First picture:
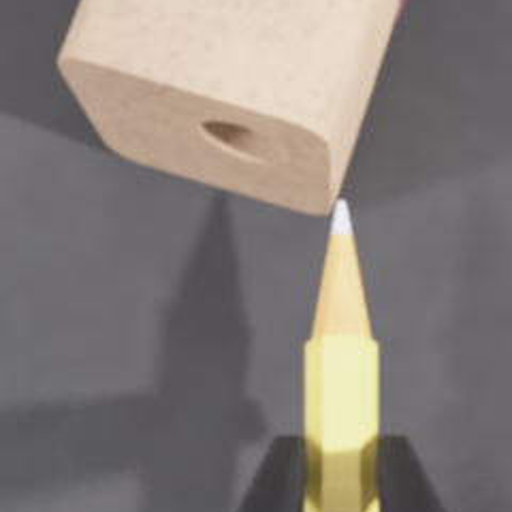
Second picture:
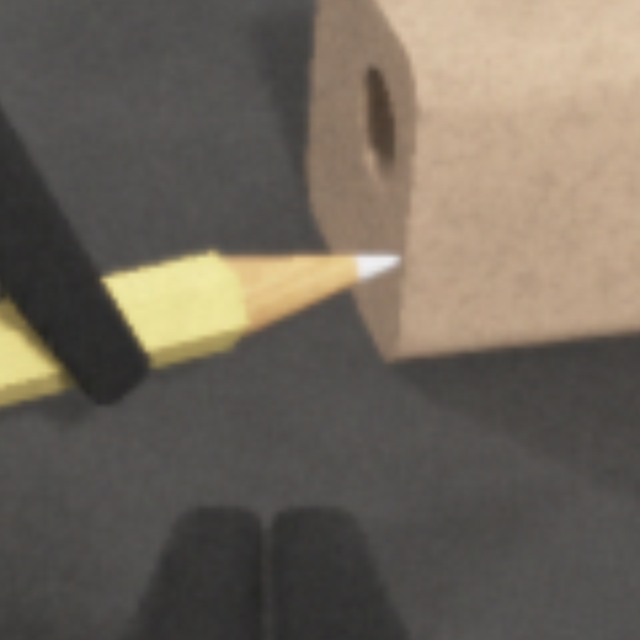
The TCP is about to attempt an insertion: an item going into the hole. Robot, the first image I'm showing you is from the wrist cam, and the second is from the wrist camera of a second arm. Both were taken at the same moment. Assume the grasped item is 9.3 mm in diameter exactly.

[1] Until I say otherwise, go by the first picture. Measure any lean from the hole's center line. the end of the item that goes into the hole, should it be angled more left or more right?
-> right
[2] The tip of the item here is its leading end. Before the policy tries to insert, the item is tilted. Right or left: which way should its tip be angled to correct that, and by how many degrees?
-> Right, 16 degrees
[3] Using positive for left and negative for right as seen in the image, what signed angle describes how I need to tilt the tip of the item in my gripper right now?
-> -16°
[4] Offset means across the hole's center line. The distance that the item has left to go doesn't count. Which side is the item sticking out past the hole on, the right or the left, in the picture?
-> right
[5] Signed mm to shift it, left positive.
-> 15.0 mm
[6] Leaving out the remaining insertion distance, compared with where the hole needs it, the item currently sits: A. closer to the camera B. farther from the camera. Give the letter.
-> B
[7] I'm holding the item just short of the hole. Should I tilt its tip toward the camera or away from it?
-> Toward the camera.
